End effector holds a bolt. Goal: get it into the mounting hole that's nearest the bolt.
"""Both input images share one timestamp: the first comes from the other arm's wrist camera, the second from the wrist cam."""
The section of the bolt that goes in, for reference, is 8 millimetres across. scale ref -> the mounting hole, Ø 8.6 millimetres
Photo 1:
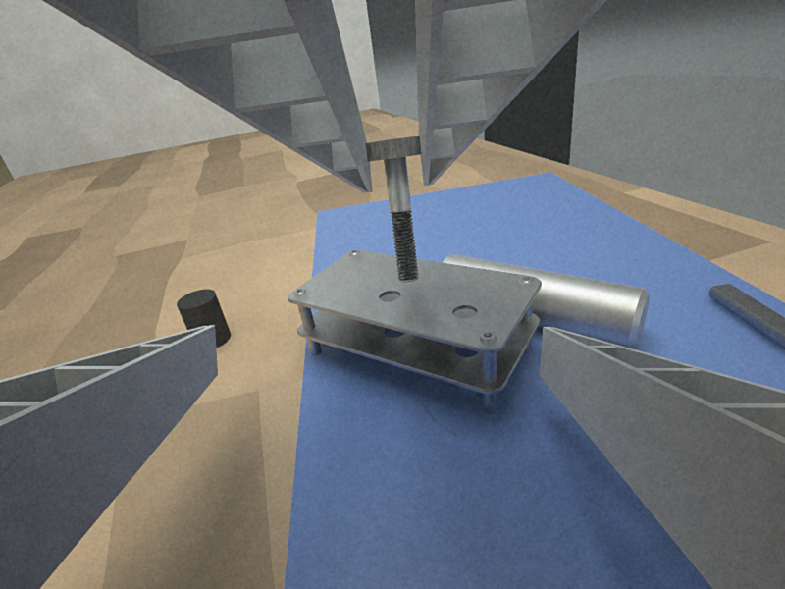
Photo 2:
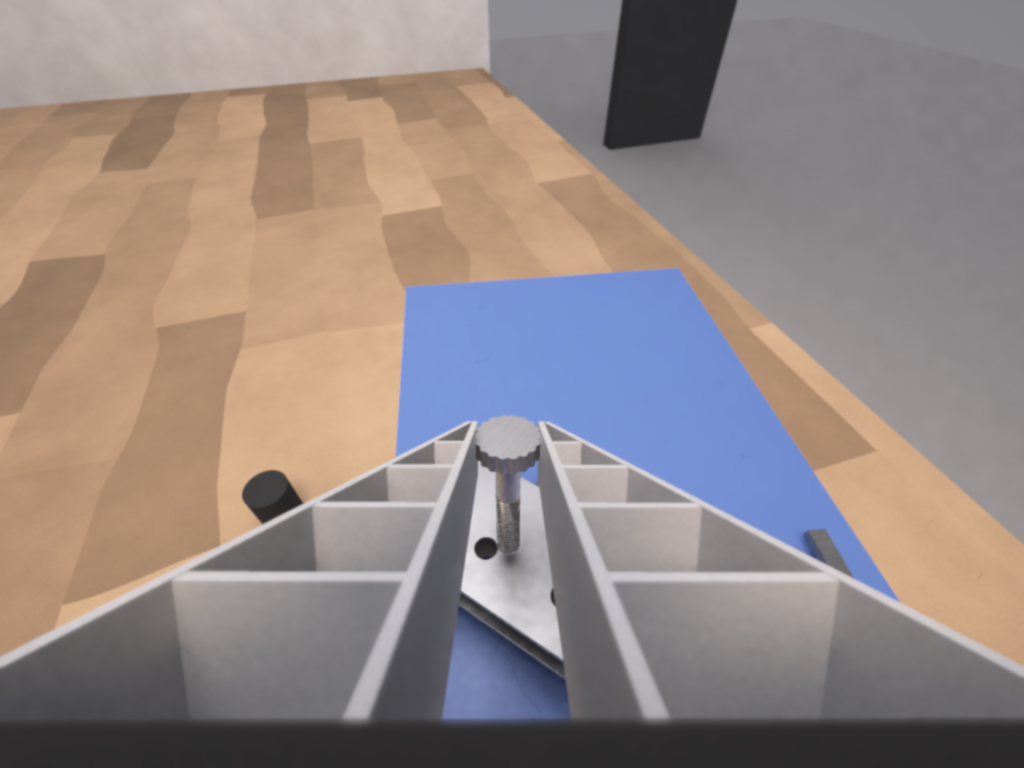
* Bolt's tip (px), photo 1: [408, 279]
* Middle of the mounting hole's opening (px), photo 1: [389, 296]
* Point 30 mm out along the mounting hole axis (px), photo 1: [378, 223]
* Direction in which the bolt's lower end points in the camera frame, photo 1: [0.13, 0.95, 0.30]
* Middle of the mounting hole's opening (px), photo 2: [485, 548]
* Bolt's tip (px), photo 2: [508, 545]
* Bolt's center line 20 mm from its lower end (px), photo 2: [508, 506]
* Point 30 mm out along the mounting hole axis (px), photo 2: [482, 506]
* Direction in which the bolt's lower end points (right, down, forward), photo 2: [0.00, 0.83, 0.56]
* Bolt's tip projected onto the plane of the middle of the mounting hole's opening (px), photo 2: [508, 554]
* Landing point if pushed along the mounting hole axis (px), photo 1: [410, 296]
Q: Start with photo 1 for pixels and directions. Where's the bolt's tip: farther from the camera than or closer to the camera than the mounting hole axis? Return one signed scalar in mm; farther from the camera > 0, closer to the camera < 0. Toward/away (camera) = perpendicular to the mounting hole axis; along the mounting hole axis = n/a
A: -2.9
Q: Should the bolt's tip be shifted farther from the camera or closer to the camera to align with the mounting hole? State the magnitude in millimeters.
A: 2.9 mm farther
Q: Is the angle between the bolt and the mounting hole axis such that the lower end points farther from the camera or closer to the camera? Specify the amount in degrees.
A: 12 deg closer
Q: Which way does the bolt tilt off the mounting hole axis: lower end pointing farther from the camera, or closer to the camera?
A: Closer
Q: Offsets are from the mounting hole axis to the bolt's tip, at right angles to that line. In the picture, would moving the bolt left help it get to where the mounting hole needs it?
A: Yes
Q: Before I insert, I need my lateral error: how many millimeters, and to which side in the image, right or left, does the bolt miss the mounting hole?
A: 8.0 mm, right
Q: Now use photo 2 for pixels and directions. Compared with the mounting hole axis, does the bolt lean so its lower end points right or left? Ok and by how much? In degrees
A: 1 deg left
